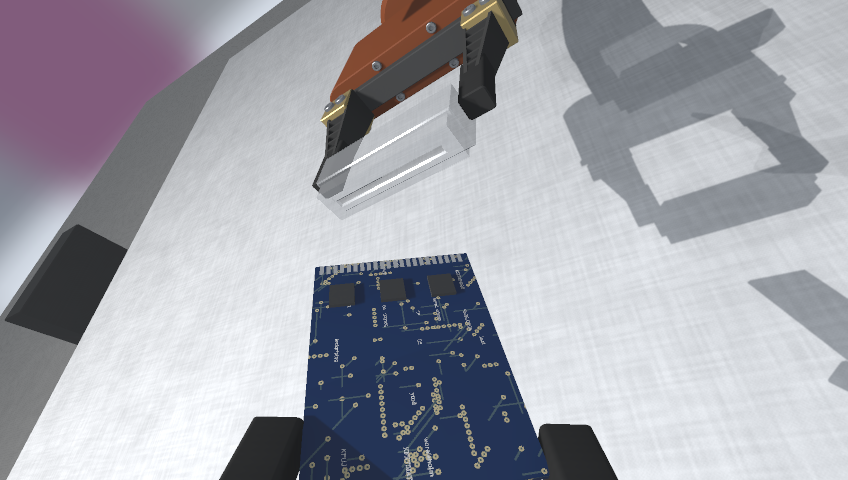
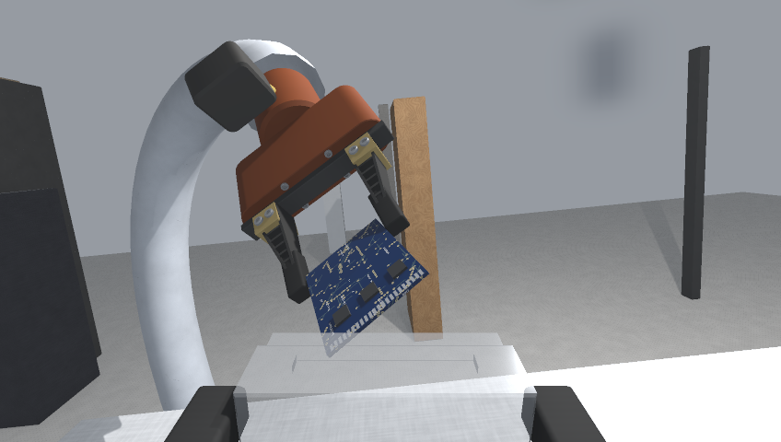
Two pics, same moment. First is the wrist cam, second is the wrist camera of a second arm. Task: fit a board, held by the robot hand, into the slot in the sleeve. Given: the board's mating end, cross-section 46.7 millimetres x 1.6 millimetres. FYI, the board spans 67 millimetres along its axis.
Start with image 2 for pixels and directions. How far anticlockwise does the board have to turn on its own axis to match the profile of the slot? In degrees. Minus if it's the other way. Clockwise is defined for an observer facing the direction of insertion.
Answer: 36.1

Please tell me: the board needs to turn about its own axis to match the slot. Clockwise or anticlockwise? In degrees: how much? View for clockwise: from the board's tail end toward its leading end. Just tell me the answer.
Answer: Anticlockwise, 36.1°

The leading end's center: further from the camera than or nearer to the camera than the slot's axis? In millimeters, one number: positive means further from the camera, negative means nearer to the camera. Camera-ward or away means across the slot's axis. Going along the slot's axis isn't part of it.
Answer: 8.0

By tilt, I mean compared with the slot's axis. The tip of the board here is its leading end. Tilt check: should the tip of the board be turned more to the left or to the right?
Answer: left

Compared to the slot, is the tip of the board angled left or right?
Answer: Right.
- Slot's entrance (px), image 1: x=387, y=178
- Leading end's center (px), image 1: x=392, y=261
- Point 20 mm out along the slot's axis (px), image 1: x=378, y=217
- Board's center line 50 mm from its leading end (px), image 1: x=415, y=410
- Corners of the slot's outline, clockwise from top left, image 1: x=338, y=201, x=441, y=147, x=444, y=151, x=342, y=205
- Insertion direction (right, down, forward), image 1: [0.10, -0.72, 0.69]
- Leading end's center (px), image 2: x=379, y=314
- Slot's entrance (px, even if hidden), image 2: x=385, y=355
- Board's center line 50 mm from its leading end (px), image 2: x=348, y=260
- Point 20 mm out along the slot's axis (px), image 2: x=385, y=315
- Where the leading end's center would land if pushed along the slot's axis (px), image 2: x=377, y=380
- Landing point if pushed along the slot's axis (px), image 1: x=405, y=190

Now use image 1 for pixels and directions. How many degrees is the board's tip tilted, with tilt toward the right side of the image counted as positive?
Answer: -11.8°
